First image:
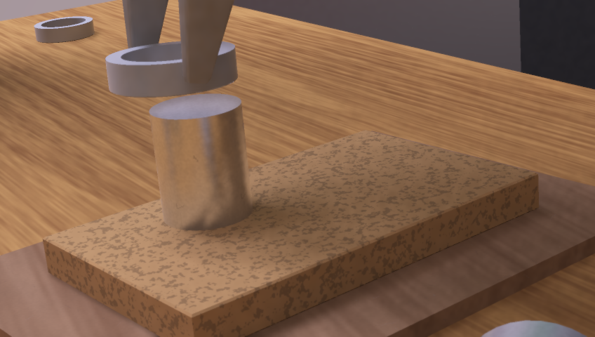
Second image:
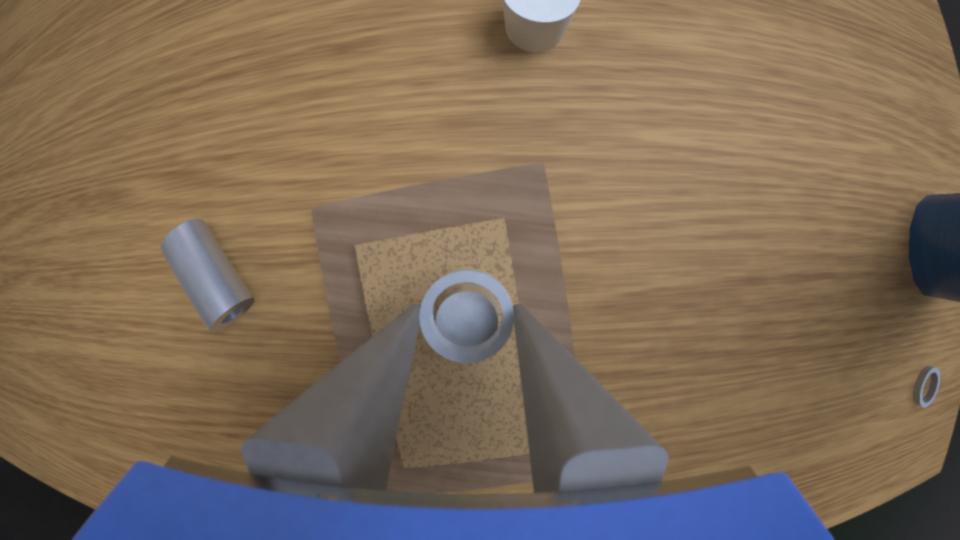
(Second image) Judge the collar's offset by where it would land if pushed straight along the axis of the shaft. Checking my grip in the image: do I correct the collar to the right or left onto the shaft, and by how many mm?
Left, 0.7 mm

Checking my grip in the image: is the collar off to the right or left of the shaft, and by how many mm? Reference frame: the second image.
Right, 0.7 mm

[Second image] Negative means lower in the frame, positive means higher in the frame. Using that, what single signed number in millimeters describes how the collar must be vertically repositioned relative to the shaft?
-4.7 mm

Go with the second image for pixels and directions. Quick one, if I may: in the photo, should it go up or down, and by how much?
Down, 4.7 mm

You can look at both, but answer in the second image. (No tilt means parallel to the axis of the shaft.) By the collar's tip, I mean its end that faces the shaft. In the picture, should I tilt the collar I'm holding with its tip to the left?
No

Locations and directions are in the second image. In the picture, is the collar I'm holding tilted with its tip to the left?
Yes

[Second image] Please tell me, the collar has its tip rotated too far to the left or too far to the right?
Too far to the left.

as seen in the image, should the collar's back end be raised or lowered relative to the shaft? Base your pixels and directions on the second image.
it should be raised.
